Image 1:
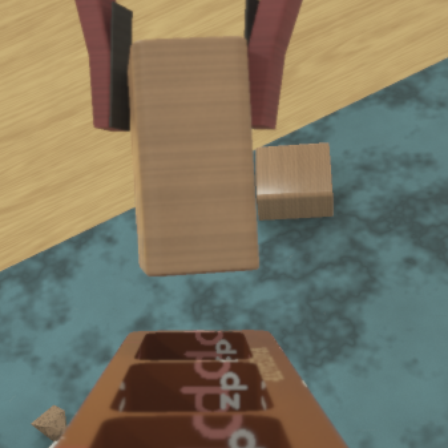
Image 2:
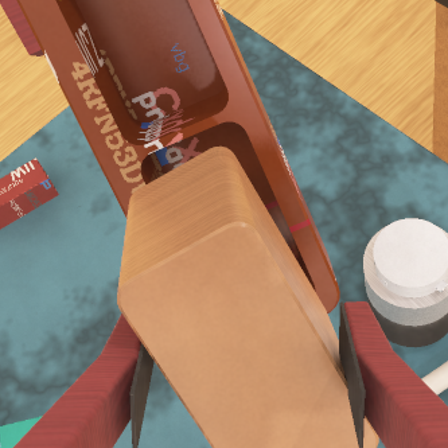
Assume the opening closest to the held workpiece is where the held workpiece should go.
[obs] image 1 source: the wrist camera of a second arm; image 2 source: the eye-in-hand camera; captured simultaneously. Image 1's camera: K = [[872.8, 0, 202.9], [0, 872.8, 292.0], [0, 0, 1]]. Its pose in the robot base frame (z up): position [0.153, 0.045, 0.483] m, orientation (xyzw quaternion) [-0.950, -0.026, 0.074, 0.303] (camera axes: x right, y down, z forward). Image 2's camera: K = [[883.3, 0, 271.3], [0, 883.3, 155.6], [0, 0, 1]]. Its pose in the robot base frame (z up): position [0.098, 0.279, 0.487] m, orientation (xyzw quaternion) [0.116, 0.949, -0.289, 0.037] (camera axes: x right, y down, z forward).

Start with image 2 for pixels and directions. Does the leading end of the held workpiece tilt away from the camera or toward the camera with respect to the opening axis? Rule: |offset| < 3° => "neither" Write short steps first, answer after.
If it were straight, the held workpiece would be seen about 23° from end-on
It's seen about 22° from end-on
Its rear end leans 23 - 22 = 1° toward the camera, so its leading end points away from the camera
Final answer: neither
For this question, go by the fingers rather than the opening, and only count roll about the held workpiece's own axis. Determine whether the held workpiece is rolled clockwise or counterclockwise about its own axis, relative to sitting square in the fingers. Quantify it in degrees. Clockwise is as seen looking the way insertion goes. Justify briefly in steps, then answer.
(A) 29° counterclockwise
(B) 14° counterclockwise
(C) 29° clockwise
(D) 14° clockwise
Across its leading end, its midline runs from [183, 289] to [279, 235]
Square in the fingers, that would run from [176, 264] to [285, 259]
So it's rolled about 29° counterclockwise
Final answer: A
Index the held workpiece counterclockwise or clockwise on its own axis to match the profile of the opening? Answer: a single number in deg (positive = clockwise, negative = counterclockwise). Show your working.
Across its leading end, its midline runs from [183, 289] to [279, 235]
Matched to the opening, that would run from [180, 284] to [281, 239]
So it's rolled about 6° counterclockwise
Final answer: 6
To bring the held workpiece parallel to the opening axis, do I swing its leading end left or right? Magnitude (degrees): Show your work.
Leading end at [231, 262]
50 mm back along its center line: [251, 363]
If it were straight, that would be at [237, 369]
The difference has a component of 13.9 px right
At about 5.51 px/mm, that's 13.9 / 5.51 = 2.5 mm
Its rear end leans asin(2.5 / 50) = 3° that way, so its leading end points left
Final answer: Right, 3°
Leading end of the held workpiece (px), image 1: [194, 268]
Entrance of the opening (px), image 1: [194, 344]
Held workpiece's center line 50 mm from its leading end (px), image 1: [182, 76]
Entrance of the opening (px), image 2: [230, 232]
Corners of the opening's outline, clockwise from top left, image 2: [133, 160], [239, 115], [320, 299], [222, 340]
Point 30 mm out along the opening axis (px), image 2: [233, 279]
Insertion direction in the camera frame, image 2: [-0.07, -0.27, 0.96]
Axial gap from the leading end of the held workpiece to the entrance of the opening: 20.1 mm
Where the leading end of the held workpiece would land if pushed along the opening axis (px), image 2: [229, 231]
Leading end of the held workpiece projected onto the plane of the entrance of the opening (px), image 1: [194, 344]
